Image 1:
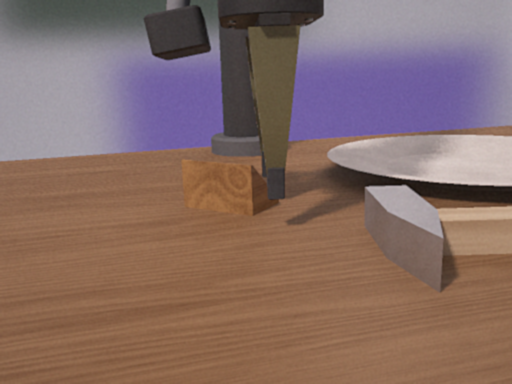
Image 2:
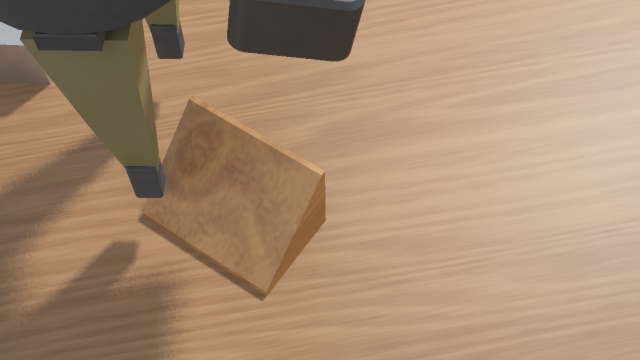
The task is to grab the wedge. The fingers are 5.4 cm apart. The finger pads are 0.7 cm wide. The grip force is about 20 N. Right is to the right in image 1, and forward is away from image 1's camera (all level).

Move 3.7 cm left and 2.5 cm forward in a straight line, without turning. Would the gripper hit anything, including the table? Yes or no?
No
